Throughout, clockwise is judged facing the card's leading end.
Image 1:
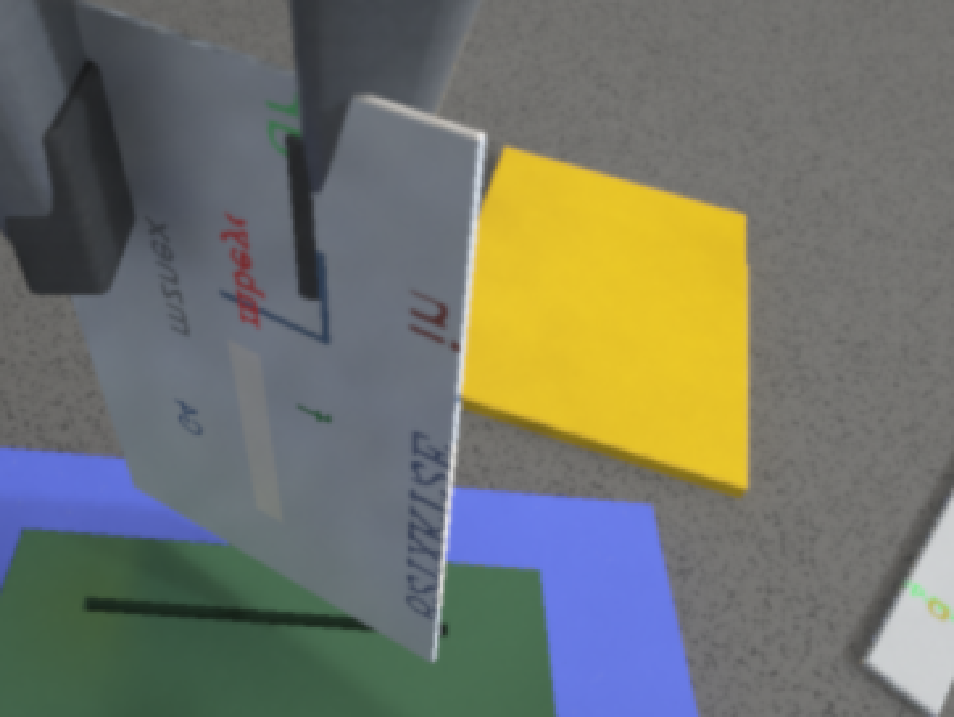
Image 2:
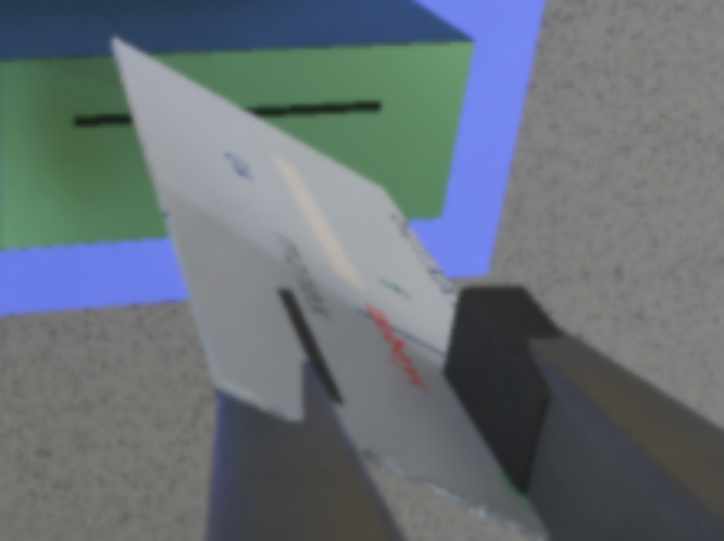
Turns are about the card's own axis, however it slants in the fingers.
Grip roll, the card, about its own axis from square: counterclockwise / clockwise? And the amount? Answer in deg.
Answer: counterclockwise, 30°

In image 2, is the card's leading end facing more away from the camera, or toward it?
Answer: away
